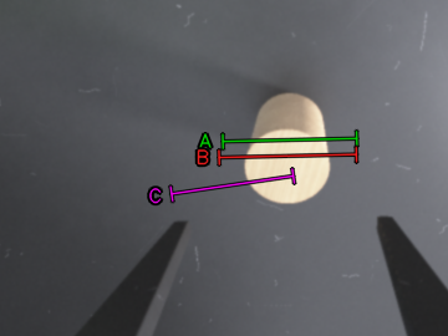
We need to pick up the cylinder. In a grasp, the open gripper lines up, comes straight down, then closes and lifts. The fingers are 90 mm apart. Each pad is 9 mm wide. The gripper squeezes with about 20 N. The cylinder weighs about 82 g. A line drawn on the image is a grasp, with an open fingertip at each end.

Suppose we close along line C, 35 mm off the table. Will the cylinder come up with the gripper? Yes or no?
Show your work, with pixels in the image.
Open fingertips: (171, 193) and (293, 176)
Way in: a finger hits the cylinder at (291, 196).
Answer: No
